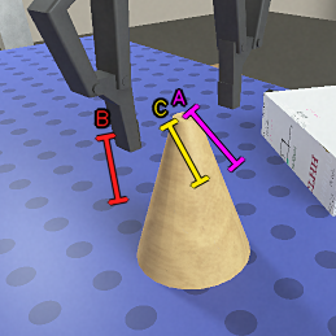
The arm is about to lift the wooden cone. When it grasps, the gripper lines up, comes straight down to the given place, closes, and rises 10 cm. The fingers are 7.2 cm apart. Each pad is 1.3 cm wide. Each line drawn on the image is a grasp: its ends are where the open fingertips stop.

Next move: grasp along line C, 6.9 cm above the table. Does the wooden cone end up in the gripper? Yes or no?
Yes
